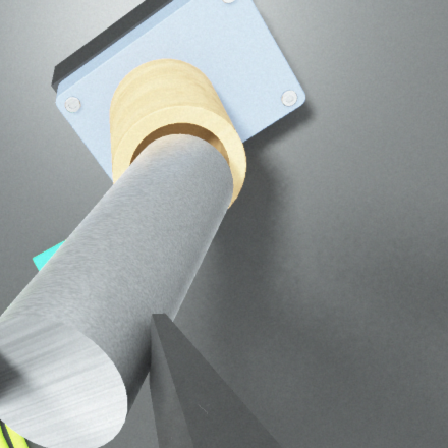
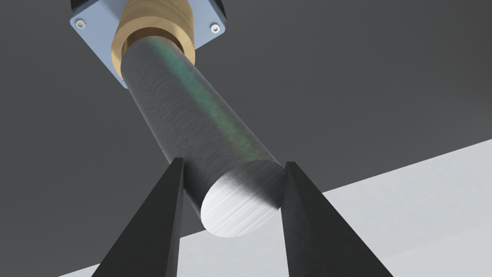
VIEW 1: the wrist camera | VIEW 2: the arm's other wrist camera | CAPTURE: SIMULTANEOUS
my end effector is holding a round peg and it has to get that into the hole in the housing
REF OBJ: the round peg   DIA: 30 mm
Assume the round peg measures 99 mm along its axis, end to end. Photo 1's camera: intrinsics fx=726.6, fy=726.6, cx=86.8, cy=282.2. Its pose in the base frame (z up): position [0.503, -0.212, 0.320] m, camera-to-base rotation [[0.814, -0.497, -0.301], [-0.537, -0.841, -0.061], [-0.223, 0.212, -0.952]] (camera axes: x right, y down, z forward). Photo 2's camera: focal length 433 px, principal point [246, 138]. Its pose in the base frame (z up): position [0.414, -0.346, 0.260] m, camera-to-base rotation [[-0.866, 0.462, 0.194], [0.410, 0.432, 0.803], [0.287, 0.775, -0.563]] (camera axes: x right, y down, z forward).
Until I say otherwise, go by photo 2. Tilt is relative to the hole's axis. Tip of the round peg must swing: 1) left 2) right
2
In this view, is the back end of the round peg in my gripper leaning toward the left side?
No
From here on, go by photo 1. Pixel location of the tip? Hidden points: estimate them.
[181, 184]
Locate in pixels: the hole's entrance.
[179, 171]
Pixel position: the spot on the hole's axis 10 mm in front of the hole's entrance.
[182, 184]
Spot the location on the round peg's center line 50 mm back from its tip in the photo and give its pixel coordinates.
[130, 262]
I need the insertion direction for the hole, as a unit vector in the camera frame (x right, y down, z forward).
[0.01, -0.51, 0.86]
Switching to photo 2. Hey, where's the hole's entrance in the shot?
[153, 57]
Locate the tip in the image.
[152, 66]
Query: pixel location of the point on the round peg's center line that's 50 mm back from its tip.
[190, 119]
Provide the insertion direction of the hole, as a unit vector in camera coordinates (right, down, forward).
[-0.12, -0.56, 0.82]
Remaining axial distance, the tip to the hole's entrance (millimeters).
10.0 mm
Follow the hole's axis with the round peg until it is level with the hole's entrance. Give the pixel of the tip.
[153, 57]
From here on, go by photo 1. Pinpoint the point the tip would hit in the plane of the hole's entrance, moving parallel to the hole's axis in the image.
[178, 171]
